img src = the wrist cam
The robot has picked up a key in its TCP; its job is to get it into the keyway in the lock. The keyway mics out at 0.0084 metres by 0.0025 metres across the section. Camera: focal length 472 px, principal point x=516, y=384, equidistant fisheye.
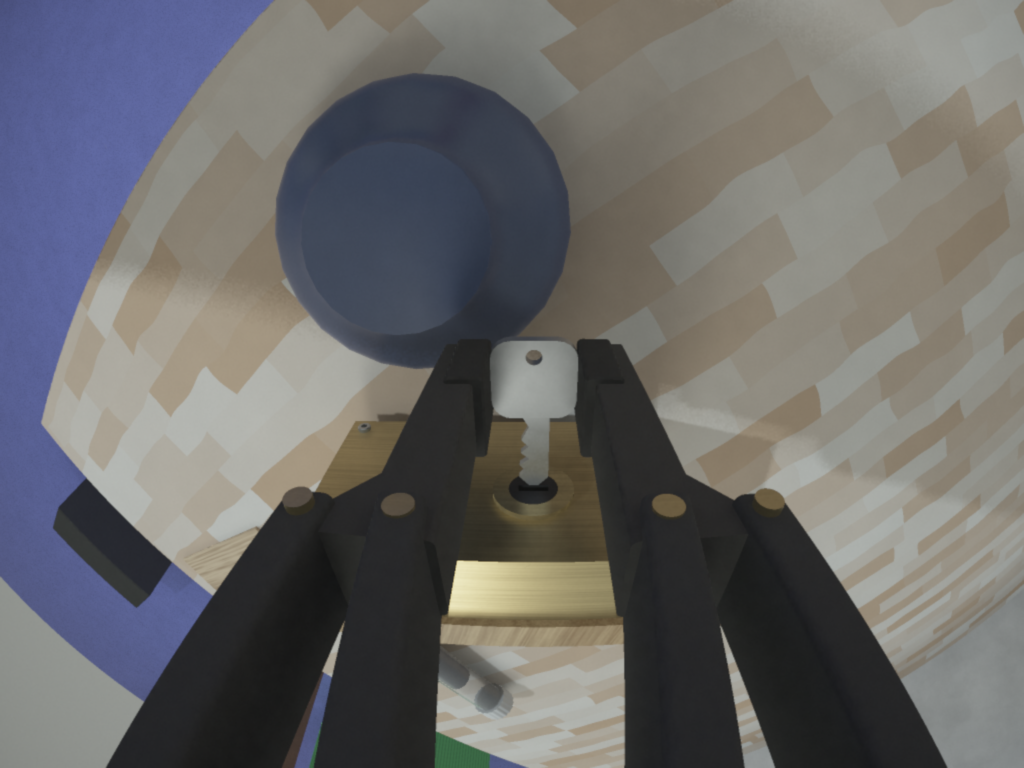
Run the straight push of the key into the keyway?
Yes. It's lined up and straight, so guide it straight in.
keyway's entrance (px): x=533, y=488
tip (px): x=533, y=482
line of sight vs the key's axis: 50°
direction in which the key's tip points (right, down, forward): [0.02, 0.88, 0.47]
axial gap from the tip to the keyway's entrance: 1.8 mm
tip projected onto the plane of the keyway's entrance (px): x=533, y=487
